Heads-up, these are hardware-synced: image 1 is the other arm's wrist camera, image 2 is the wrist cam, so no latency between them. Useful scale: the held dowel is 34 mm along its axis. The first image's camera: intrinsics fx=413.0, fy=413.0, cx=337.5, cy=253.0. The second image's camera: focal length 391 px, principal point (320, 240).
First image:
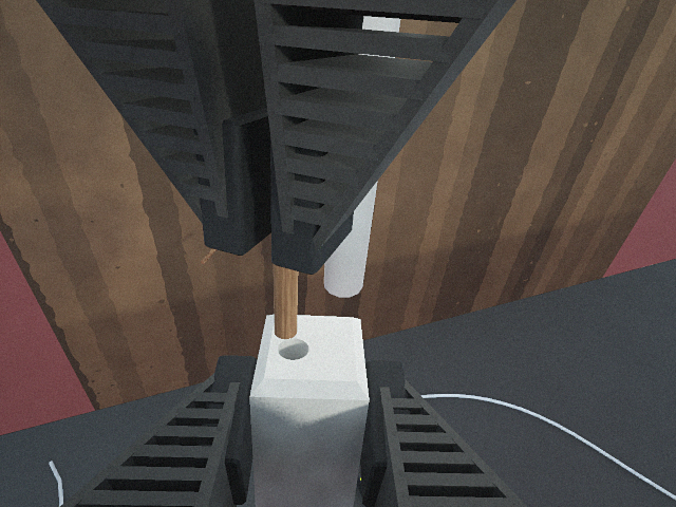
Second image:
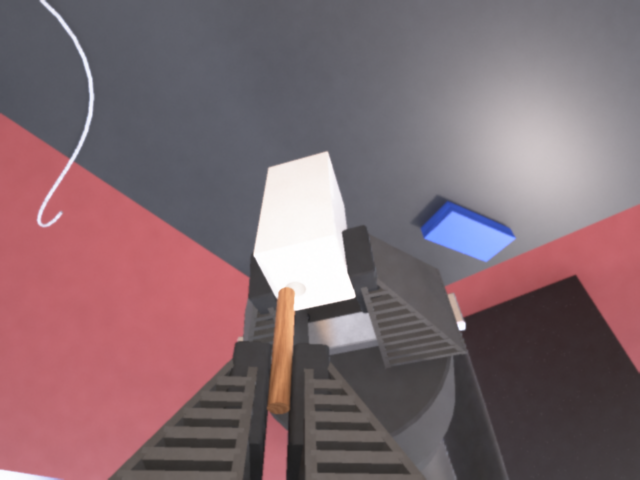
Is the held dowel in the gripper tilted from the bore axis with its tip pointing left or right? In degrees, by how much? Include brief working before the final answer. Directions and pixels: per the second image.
Tip at (286, 293)
30 mm back along its center line: (279, 390)
If it were straight, that would be at (280, 391)
The difference has a component of 0.8 px left
At about 4.51 px/mm, that's 0.8 / 4.51 = 0.2 mm
Its rear end leans asin(0.2 / 30) = 0° that way
Answer: 0°

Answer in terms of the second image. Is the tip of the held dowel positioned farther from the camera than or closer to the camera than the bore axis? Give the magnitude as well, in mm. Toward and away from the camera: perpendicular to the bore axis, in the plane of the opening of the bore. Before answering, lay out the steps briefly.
The second image: tip at (286, 293), bore at (295, 289)
The first image: tip at (285, 331), bore at (293, 348)
Let g be the gap along the axis, d the offset away from the second image's camera, and s the offset to the right in the second image
s ≈ -2.4 mm
In the second image it looks 1.1 mm out along the axis: 0.71 g + 0.7 d + 0.01 s = 1.1
In the first image it looks 3.6 mm out along the axis: 0.74 g - 0.61 d - 0.28 s = 3.6
Solving: g = 2.9 mm, d = -1.3 mm
Answer: Closer, 1.3 mm

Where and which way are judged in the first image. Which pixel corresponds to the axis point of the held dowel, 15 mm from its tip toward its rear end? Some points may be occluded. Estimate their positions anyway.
(285, 271)

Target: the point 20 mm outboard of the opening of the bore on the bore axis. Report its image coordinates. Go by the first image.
(294, 268)

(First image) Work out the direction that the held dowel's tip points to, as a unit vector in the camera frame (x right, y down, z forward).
[-0.06, 0.87, 0.48]

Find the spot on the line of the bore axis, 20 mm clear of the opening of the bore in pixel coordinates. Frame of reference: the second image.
(293, 346)

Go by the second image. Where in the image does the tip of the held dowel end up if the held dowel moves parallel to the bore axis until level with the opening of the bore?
(287, 285)

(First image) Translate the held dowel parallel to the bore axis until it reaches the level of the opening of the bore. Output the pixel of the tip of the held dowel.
(285, 342)
